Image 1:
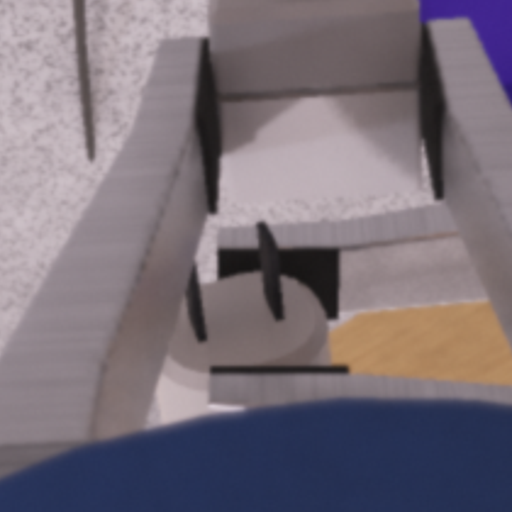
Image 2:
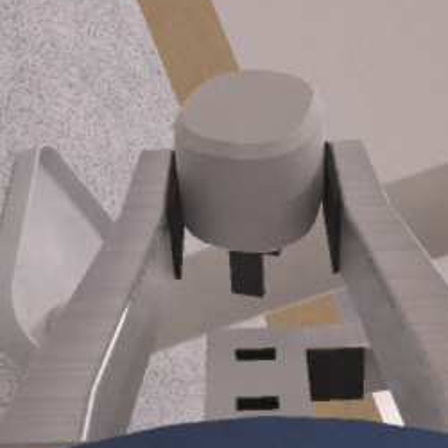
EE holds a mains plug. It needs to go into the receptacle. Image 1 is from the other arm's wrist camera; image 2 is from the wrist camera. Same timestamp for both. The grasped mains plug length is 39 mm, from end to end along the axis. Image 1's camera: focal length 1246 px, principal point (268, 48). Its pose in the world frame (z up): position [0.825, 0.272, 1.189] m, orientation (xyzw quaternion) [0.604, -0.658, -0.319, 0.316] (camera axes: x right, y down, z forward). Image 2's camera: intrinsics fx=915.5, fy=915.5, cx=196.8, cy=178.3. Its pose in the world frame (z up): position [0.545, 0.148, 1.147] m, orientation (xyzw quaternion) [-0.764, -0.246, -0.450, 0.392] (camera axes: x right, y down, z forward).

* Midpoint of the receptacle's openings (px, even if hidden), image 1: (322, 158)
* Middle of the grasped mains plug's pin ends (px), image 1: (226, 241)
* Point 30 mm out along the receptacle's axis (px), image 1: (332, 313)
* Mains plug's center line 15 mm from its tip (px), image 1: (236, 316)
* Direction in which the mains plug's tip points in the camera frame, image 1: [-0.08, -0.87, -0.49]
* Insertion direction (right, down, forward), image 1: [-0.08, -0.87, -0.49]
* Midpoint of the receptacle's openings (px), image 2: (256, 378)
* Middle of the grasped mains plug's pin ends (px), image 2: (257, 273)
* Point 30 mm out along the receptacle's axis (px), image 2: (250, 259)
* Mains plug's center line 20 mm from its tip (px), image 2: (252, 192)
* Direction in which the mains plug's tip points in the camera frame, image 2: [0.08, 0.81, 0.58]
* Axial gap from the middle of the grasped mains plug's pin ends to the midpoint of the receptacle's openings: 13.5 mm
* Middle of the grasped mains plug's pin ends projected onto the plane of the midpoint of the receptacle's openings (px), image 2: (259, 322)
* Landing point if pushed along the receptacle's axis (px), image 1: (218, 169)
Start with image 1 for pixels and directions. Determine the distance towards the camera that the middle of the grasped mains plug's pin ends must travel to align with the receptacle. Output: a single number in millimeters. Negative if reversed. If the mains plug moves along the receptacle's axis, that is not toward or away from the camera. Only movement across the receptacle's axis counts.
-0.3
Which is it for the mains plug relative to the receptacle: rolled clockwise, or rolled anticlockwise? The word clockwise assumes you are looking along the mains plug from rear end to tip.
Clockwise
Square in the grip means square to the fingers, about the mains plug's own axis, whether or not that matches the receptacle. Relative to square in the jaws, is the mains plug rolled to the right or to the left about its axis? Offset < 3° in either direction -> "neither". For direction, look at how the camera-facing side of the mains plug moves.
Right
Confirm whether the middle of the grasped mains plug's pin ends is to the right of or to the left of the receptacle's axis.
Left
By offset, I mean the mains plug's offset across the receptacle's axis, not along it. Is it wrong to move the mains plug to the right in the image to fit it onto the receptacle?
No
